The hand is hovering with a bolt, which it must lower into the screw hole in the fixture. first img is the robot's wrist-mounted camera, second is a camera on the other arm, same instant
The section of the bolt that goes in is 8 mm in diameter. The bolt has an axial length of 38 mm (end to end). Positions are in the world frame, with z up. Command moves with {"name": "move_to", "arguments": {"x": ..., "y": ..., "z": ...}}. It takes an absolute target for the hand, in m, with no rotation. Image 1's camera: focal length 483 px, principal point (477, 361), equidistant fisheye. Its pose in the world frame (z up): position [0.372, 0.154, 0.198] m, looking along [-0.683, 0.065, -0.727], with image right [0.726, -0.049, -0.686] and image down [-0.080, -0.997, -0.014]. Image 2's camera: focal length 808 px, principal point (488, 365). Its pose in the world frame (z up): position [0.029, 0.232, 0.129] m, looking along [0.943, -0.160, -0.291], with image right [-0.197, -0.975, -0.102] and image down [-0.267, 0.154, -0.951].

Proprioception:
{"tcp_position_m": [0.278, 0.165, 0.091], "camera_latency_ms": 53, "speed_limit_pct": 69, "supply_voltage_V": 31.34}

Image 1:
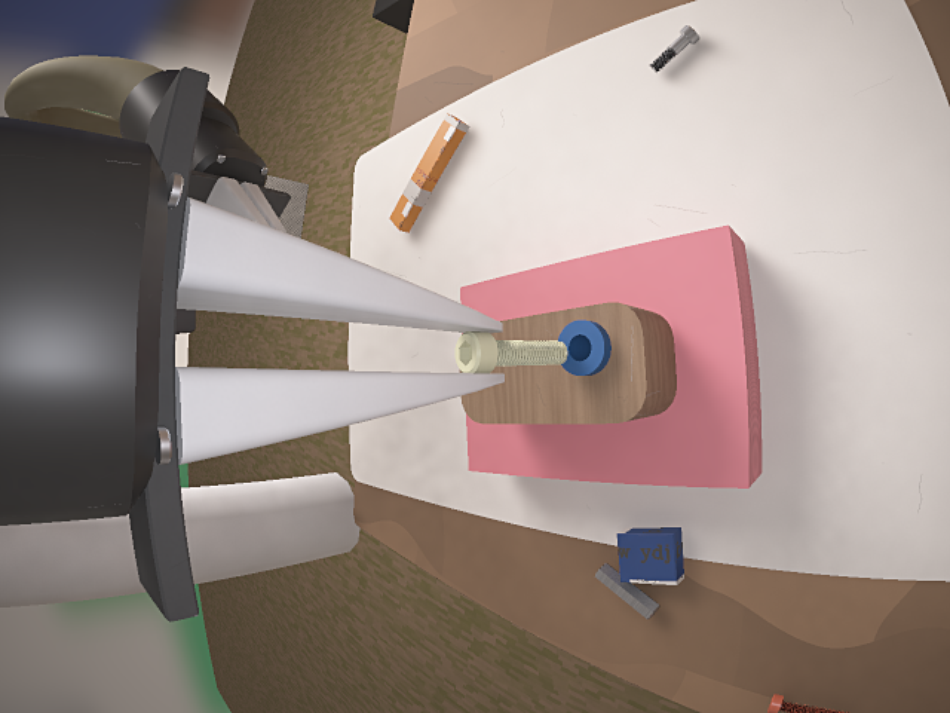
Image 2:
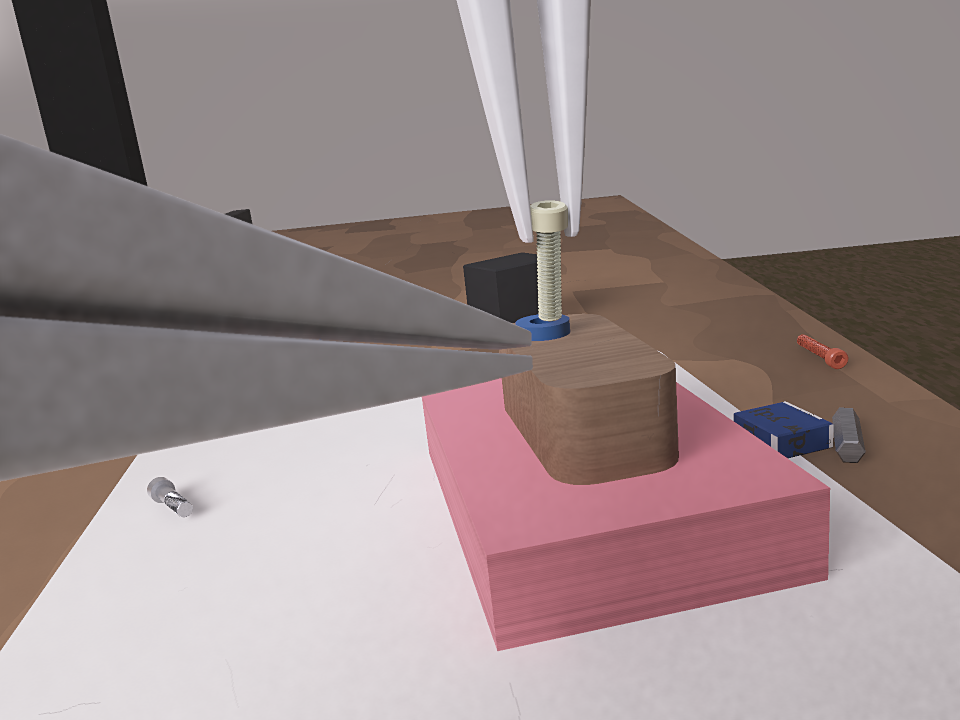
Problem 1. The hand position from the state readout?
[0.278, 0.165, 0.091]
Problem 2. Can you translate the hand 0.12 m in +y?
{"name": "move_to", "arguments": {"x": 0.278, "y": 0.285, "z": 0.091}}
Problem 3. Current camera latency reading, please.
53 ms
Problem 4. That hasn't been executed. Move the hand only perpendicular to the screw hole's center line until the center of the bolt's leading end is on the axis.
{"name": "move_to", "arguments": {"x": 0.284, "y": 0.166, "z": 0.091}}
